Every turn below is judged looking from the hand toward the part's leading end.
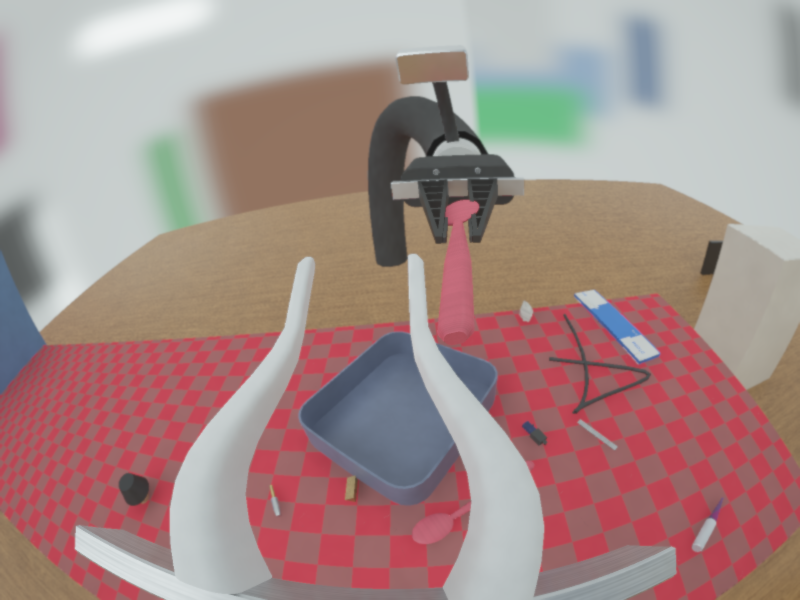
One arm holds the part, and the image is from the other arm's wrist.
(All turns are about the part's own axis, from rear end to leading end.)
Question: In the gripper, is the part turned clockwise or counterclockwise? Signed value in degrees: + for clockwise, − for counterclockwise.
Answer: 17
